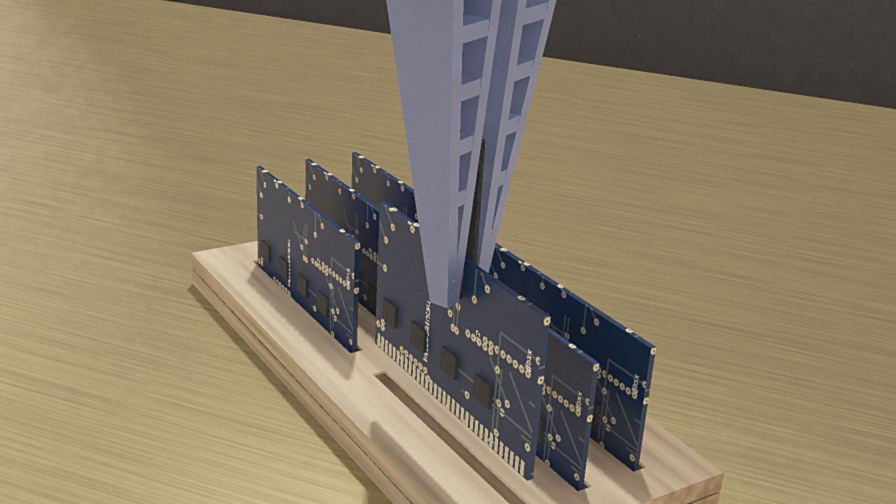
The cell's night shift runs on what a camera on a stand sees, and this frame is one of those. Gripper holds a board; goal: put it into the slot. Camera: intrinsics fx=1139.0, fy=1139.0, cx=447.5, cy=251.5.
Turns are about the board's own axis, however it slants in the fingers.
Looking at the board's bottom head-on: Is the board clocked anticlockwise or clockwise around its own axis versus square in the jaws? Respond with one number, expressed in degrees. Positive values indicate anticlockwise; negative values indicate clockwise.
23.8
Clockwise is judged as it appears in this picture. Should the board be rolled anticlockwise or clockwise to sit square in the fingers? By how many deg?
Anticlockwise, 23.8 degrees
